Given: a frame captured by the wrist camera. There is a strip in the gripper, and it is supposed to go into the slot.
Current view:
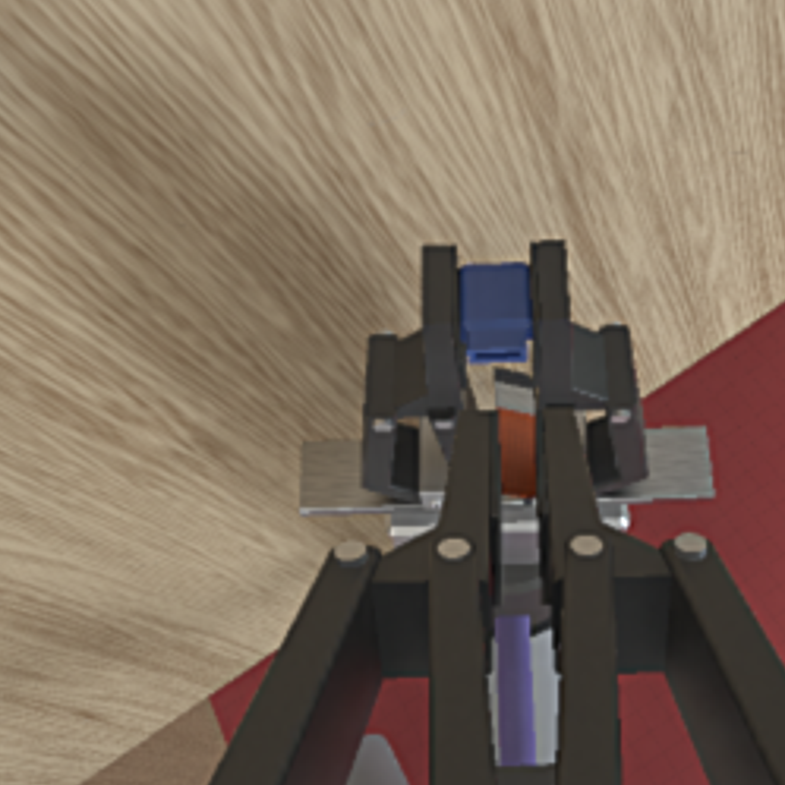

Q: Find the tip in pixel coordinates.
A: (512, 371)
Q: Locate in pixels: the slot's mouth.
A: (497, 356)
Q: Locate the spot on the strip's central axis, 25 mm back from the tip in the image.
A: (520, 476)
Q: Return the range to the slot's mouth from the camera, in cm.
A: 20.7 cm
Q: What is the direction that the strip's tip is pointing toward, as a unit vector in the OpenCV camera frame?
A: [-0.06, -0.82, 0.56]
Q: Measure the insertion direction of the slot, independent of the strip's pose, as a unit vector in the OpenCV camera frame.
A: [-0.03, -0.82, 0.57]
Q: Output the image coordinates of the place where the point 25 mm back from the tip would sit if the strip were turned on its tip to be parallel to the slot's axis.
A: (516, 477)
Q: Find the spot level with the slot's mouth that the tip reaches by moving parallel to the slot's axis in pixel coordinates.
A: (511, 351)
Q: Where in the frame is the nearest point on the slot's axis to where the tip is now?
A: (498, 375)
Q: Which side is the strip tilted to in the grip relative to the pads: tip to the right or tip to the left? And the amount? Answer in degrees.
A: Left, 2.8 degrees
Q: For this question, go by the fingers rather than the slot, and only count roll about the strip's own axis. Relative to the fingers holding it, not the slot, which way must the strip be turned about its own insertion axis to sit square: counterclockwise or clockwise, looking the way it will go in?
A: Counterclockwise
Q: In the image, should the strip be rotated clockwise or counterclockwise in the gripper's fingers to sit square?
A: counterclockwise
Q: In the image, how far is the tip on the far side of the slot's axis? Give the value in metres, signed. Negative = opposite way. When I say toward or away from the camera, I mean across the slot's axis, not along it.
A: -0.0015
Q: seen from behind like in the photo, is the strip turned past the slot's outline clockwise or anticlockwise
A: clockwise
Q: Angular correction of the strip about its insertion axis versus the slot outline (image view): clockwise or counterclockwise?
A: counterclockwise
